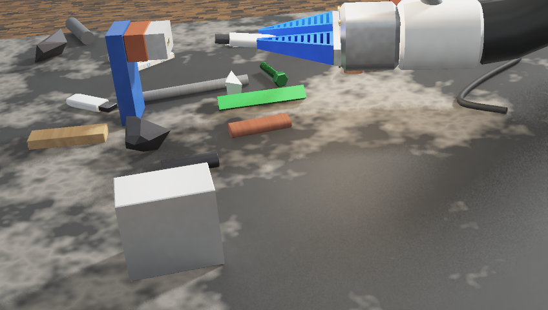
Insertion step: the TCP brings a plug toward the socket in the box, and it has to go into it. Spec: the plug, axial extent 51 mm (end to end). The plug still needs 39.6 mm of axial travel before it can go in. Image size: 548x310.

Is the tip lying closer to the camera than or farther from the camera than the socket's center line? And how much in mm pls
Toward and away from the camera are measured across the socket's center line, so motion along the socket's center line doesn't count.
Can't tell exactly from this view: somewhere between 4.0 mm closer and 15.0 mm farther. A closer look or another angle would help.

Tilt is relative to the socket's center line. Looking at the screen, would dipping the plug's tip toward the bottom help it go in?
Yes

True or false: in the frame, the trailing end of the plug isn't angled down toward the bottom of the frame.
False

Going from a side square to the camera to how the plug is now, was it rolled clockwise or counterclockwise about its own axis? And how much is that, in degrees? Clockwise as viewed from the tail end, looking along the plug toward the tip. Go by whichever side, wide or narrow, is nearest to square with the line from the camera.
Hard to tell from this view: probably between 2° counterclockwise and 35° counterclockwise. A closer look or another angle would help.

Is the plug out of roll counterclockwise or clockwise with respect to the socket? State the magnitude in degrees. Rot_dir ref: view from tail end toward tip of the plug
Unclear from this view: probably between 28° clockwise and 5° counterclockwise. I'd look again from closer, or from another side.

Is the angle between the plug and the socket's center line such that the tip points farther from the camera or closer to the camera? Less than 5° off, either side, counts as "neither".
closer

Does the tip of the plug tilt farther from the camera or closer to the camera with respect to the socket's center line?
closer

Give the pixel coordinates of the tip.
[215, 38]

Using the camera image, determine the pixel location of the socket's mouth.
[168, 42]

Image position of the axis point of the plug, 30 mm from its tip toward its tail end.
[250, 40]

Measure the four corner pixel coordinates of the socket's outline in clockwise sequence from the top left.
[168, 36], [169, 42], [167, 47], [166, 42]

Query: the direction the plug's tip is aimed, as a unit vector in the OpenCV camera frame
[-0.99, -0.03, -0.10]

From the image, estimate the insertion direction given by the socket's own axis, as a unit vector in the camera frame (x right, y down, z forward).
[-1.00, 0.06, 0.05]

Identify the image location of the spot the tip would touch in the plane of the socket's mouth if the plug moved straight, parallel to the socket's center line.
[168, 41]

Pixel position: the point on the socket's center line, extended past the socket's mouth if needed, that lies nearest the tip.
[214, 39]
